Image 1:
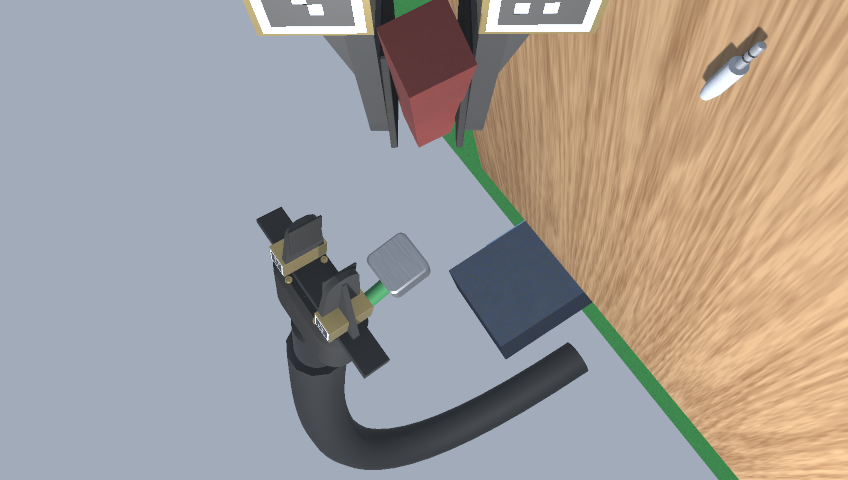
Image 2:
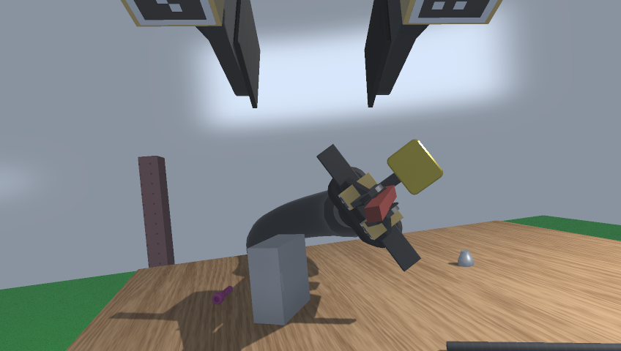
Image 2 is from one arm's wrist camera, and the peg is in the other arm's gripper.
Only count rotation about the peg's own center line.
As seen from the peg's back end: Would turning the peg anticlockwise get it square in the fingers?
No

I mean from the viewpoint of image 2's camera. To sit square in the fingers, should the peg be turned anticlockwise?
Yes

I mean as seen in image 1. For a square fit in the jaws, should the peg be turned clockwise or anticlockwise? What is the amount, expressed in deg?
25° clockwise
